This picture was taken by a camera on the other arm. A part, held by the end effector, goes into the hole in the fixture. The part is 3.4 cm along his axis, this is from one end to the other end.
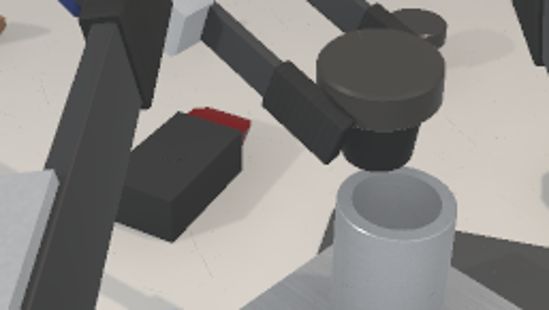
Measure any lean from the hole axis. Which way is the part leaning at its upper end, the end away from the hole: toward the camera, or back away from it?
Toward the camera
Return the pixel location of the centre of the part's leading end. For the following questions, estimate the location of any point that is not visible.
(377, 148)
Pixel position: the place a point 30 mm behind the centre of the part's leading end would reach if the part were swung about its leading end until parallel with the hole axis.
(383, 67)
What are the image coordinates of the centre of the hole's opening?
(396, 200)
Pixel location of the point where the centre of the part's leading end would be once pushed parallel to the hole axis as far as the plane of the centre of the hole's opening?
(374, 180)
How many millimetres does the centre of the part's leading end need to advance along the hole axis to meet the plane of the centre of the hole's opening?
12.4 mm
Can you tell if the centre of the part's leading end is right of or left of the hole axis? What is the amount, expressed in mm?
left, 7.7 mm
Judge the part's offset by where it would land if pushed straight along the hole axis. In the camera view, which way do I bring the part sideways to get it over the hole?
To the right
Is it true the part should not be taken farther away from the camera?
Yes
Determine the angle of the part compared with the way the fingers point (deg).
68 deg
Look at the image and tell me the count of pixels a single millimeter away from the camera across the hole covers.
2.0
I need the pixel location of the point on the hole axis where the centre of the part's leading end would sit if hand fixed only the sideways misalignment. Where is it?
(400, 168)
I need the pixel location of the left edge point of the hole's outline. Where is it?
(351, 195)
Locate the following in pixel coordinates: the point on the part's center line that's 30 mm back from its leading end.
(380, 71)
